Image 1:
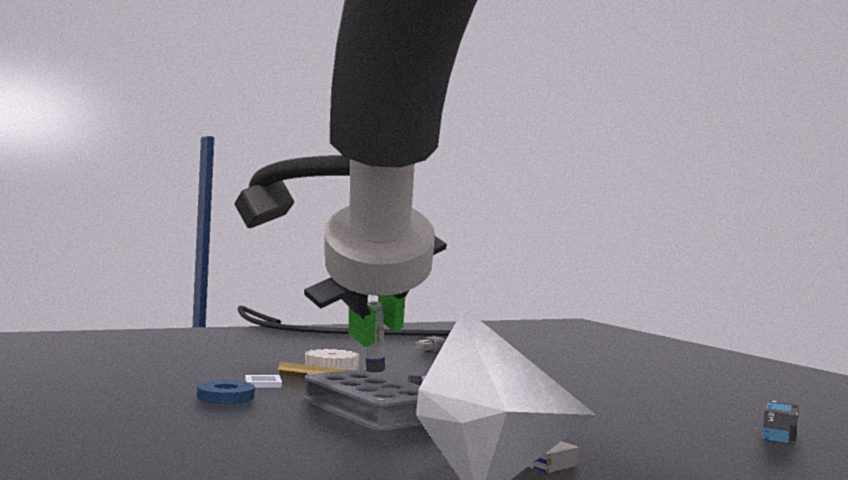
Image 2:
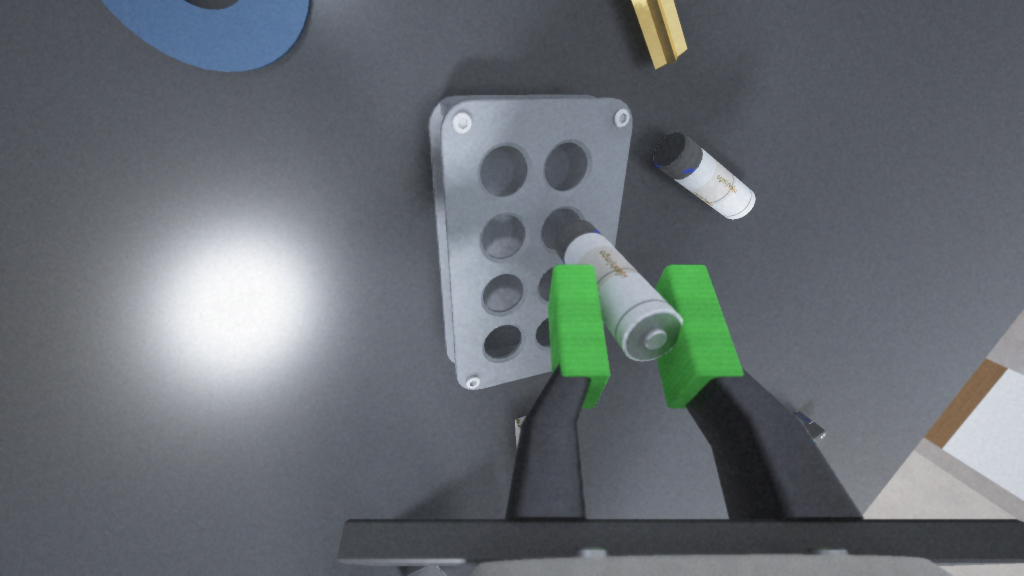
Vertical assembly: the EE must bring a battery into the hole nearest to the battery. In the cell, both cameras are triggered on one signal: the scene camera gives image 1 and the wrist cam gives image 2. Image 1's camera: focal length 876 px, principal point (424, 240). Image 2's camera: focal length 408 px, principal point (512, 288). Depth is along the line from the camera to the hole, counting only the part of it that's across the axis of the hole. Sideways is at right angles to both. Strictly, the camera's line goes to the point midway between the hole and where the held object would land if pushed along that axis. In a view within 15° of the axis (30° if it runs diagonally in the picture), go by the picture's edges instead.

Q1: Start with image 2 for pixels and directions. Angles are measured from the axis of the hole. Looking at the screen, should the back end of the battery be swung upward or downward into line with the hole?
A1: upward
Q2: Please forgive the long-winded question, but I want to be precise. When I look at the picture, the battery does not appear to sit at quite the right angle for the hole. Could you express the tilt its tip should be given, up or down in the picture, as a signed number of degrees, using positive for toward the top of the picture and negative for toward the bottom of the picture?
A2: -8°
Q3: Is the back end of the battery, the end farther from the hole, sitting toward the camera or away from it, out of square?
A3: Toward the camera
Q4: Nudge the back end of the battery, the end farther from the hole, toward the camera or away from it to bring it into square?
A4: Away from it
